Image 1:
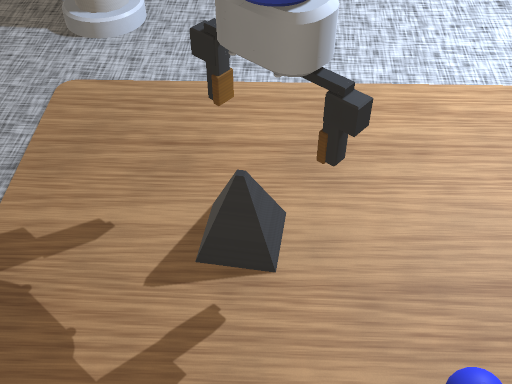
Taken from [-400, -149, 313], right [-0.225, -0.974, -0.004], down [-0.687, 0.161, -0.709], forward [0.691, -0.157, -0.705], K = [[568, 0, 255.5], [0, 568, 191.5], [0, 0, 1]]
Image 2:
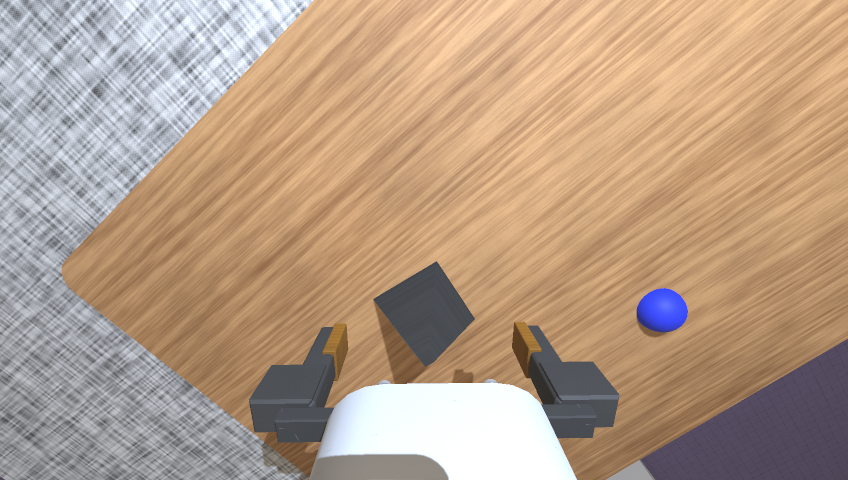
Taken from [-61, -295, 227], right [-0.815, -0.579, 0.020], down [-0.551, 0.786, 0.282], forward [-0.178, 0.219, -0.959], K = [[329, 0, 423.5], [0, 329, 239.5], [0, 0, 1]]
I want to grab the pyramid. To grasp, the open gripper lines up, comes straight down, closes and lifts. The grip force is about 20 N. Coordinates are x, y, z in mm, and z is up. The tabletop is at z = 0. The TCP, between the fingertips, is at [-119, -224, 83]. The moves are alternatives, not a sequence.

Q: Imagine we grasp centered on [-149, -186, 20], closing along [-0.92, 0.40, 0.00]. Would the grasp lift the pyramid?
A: Yes

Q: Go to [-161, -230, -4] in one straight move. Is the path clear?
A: No.

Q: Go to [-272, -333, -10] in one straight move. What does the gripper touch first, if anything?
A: The table

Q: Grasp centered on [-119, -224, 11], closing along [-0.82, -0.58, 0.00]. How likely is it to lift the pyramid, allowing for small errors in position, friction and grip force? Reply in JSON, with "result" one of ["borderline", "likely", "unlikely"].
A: {"result": "unlikely"}

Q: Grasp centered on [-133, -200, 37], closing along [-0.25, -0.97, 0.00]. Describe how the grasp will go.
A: It's held firmly, and lifts cleanly.

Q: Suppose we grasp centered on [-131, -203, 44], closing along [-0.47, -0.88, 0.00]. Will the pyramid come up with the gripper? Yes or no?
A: Yes

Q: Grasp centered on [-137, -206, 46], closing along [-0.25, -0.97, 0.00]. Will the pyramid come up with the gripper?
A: Yes.

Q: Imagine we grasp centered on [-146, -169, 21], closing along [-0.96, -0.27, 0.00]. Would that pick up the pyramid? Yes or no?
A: No

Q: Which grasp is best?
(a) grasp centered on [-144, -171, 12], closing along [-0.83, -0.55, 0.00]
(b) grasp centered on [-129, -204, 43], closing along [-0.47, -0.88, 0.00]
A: (b)
